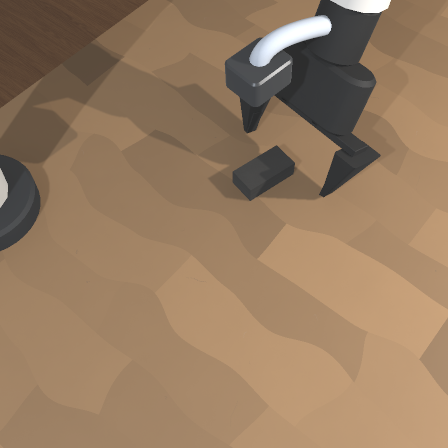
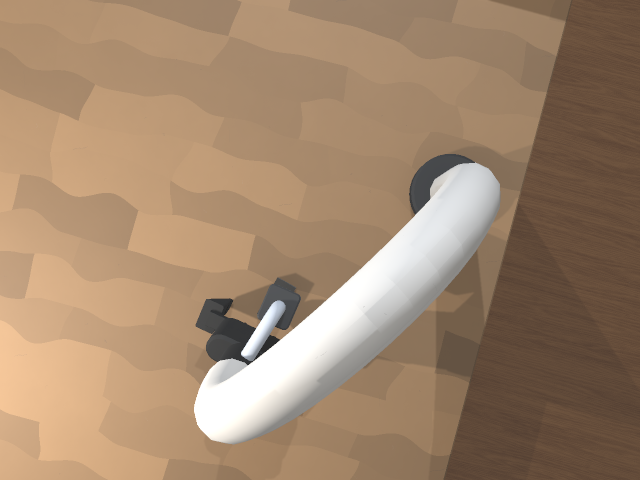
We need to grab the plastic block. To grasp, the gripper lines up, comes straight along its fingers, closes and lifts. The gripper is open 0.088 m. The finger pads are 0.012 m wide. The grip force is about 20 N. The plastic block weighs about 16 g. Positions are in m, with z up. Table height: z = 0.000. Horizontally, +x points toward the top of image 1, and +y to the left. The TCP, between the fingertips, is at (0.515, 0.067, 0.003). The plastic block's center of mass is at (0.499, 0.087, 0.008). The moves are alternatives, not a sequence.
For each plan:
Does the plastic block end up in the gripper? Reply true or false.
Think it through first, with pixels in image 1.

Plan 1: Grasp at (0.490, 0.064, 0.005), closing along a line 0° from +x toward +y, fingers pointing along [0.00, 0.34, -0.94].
Open fingertips: (287, 142) and (294, 227)
Their height above the table: 0.005 m
Way in: clear.
The fingers overlap it by 0.010 m from their tips.
They meet a corner or a slope.
That's too steep for friction to hold.
Answer: false

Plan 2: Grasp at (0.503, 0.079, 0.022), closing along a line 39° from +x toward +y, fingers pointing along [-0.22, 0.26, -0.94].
Open fingertips: (238, 127) and (310, 191)
Their height above the table: 0.022 m
Way in: clear.
Between the pads: nothing. They close 0.005 m short of it.
Answer: false

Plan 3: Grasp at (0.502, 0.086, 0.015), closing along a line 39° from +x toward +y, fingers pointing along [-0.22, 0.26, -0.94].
Open fingertips: (230, 133) and (300, 197)
Their height above the table: 0.015 m
Way in: clear.
The fingers overlap it by 0.003 m from their tips.
Width at the pads: 0.023 m
Once gripped, the pads press on it head-on.
Weight: about 16 g
Center of mass: (263, 172)
The pads can hold that.
Answer: true
